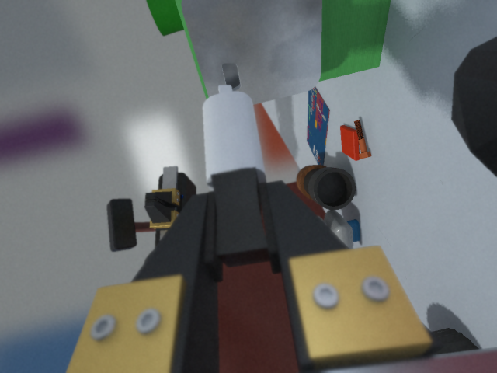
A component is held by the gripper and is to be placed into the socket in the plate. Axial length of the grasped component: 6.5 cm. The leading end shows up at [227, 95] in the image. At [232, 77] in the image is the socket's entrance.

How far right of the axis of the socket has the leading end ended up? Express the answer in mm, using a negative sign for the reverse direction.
-3.6
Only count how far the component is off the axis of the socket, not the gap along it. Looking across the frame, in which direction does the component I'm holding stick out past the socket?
To the left.
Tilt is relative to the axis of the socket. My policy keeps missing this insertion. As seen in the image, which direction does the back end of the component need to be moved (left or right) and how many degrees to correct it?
Right, 4 degrees
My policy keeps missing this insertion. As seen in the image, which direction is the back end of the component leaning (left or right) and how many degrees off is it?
Left, 4 degrees
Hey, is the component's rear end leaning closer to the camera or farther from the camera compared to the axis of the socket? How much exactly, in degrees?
18 degrees farther
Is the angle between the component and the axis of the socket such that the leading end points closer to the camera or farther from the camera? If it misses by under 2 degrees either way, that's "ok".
Closer
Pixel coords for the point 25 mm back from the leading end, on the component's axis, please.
[233, 145]
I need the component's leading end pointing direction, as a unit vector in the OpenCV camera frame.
[-0.12, -0.88, 0.47]
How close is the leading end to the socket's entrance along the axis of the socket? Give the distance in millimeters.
17.0 mm
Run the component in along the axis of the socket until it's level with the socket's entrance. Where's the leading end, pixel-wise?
[223, 78]
